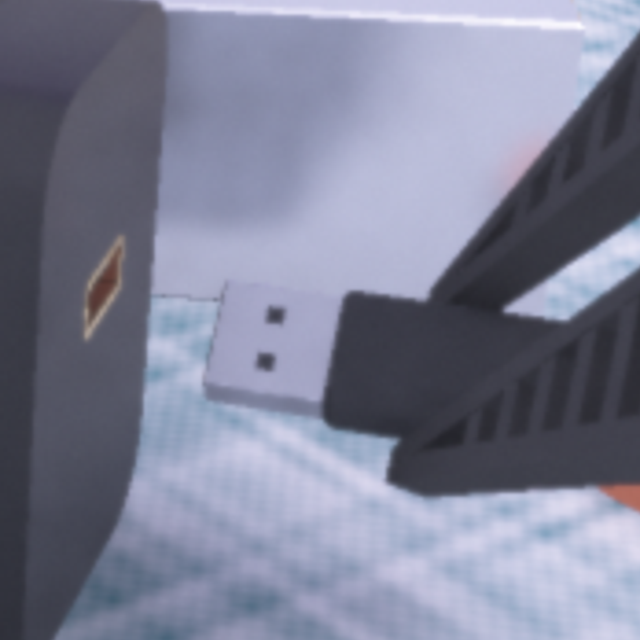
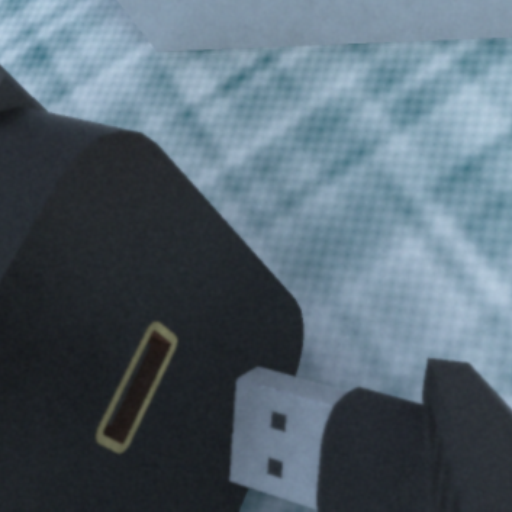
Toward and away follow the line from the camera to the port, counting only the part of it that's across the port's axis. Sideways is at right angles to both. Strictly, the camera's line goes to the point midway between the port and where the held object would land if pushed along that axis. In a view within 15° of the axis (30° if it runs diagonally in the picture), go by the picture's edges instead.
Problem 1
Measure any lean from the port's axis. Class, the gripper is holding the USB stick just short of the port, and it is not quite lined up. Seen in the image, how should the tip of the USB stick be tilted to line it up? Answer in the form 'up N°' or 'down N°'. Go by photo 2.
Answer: up 2.1°
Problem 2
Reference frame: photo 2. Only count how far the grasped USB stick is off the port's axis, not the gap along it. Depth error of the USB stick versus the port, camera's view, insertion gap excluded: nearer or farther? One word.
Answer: farther
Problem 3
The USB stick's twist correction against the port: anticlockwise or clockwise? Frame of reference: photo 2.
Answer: The twist correction is clockwise.
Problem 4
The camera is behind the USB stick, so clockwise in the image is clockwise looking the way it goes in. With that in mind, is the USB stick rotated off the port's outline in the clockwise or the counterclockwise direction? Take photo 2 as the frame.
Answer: It's rotated off in the counterclockwise direction.
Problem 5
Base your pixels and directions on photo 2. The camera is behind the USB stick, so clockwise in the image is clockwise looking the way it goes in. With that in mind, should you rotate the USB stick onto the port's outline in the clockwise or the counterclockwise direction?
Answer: Rotate it in the clockwise direction.
